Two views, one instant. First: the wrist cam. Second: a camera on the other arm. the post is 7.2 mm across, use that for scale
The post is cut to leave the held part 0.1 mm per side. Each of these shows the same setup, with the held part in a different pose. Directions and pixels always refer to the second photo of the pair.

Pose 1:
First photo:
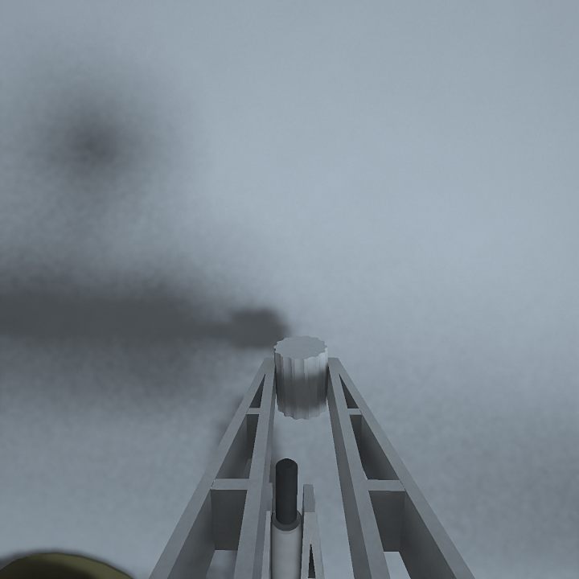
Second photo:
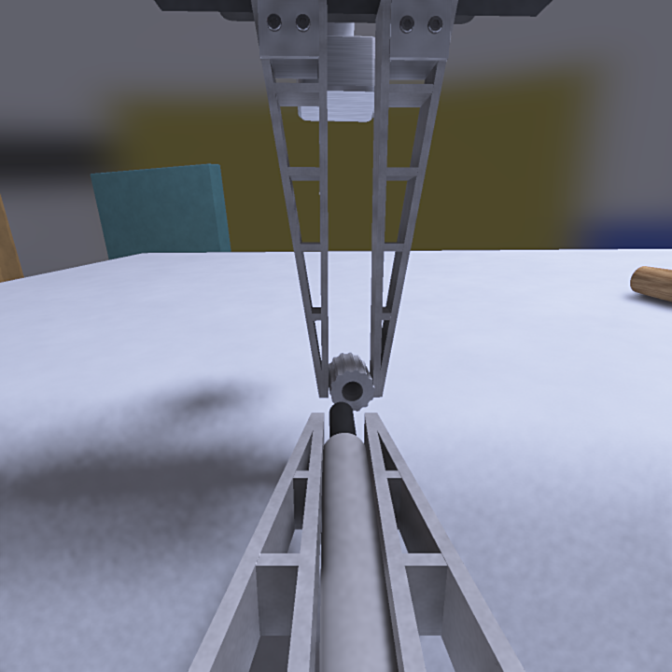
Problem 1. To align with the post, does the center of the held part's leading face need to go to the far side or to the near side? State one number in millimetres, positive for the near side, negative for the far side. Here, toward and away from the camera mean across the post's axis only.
3
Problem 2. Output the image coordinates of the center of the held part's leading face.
(352, 391)
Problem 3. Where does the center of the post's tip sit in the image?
(340, 410)
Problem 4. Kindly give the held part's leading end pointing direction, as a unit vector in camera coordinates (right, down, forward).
[0.07, 0.28, -0.96]

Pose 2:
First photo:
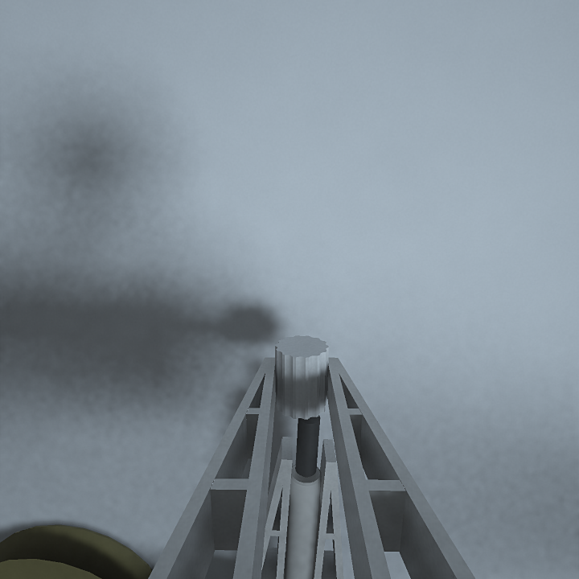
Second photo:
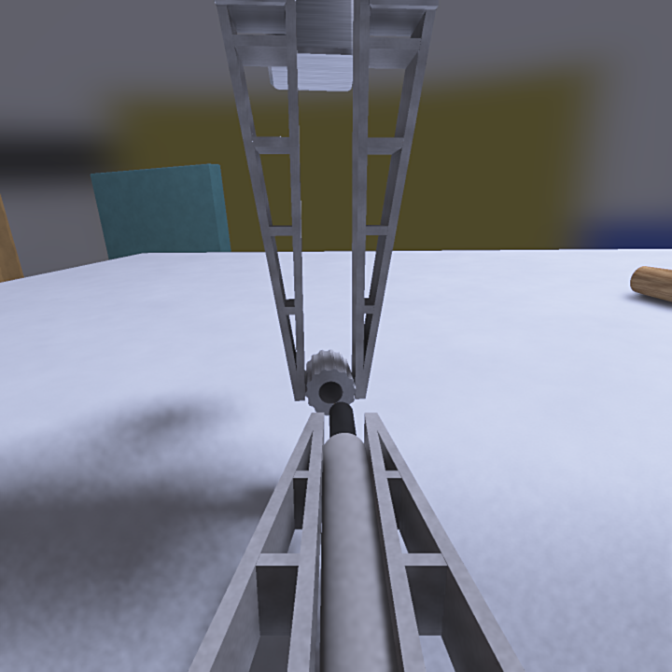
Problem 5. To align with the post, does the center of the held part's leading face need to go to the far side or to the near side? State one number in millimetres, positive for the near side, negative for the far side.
-4
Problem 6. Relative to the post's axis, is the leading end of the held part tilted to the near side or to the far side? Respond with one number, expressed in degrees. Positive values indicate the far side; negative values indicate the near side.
0
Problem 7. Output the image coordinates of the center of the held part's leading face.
(330, 392)
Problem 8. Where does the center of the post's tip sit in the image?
(340, 410)
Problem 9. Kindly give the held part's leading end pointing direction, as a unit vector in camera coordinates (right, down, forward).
[0.07, 0.28, -0.96]

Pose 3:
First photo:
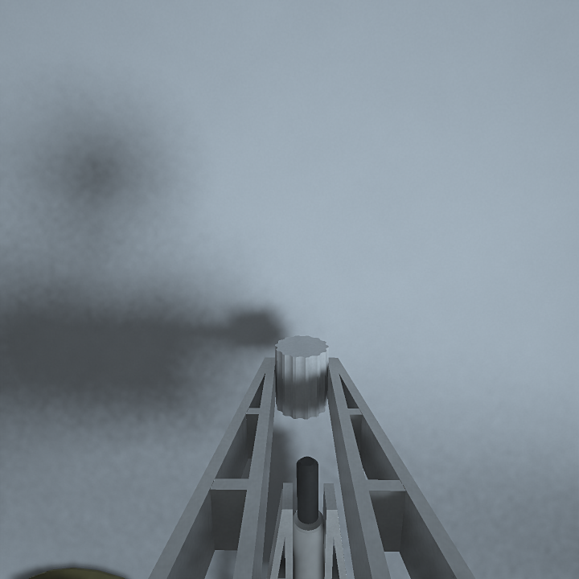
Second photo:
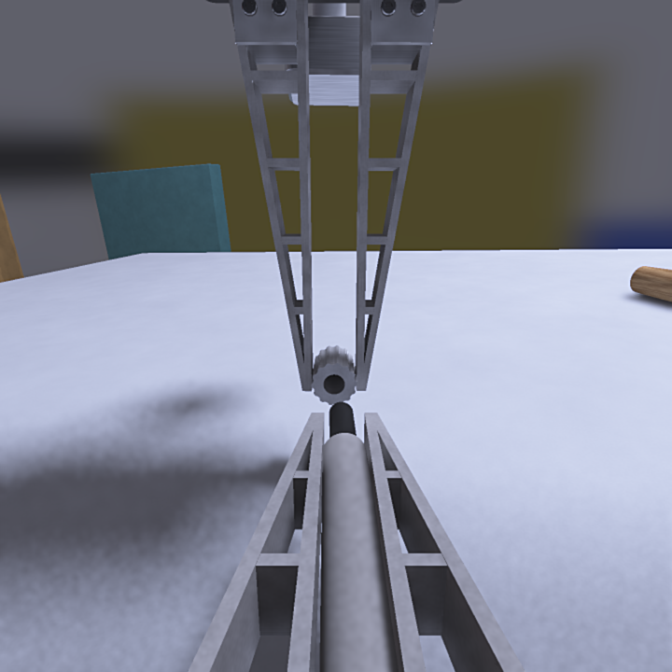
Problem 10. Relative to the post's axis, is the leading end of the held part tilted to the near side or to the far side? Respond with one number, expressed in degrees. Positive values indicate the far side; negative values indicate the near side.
1
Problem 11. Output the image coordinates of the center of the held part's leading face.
(334, 384)
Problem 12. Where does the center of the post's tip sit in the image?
(340, 410)
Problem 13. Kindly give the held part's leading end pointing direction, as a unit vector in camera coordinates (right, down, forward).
[0.00, 0.29, -0.96]
